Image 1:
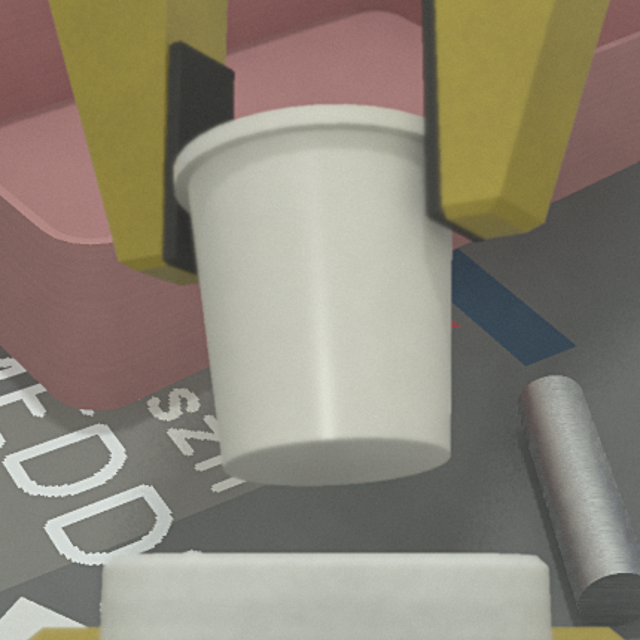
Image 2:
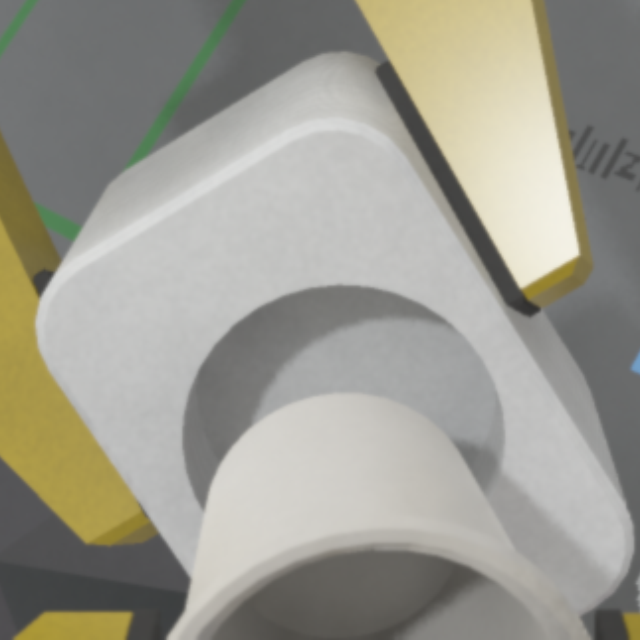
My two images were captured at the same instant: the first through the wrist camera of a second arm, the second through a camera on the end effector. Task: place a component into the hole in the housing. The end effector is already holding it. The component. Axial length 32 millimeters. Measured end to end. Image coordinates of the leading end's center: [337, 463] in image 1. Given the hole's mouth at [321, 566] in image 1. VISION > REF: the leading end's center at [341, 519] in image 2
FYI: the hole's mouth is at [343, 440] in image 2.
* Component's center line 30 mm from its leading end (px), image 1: [320, 187]
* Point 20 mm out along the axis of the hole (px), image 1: [321, 361]
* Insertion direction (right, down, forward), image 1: [0.00, 0.96, -0.26]
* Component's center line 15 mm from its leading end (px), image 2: [356, 612]
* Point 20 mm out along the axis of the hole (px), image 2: [338, 537]
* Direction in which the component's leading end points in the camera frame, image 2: [-0.10, -0.24, 0.97]
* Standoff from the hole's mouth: 10.1 mm
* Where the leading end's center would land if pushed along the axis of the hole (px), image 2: [343, 472]
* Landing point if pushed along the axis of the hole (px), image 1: [337, 567]
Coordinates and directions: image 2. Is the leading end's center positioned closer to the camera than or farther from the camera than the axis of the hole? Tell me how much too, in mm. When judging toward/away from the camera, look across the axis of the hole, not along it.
Farther, 3.0 mm
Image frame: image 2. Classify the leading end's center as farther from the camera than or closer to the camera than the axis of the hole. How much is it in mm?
Farther, 3.0 mm
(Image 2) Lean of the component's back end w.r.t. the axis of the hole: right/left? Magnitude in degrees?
Right, 6°
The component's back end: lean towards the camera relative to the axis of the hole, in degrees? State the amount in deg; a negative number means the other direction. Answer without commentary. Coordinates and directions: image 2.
-3
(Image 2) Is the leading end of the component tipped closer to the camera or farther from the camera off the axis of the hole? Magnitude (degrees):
Closer, 3°
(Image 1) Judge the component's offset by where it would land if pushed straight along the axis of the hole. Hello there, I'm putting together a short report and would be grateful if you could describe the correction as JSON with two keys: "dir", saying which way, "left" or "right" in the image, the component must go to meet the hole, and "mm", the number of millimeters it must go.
{"dir": "left", "mm": 1.6}
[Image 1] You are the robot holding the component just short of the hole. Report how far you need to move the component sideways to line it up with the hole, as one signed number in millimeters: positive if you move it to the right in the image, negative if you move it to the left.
-1.6 mm
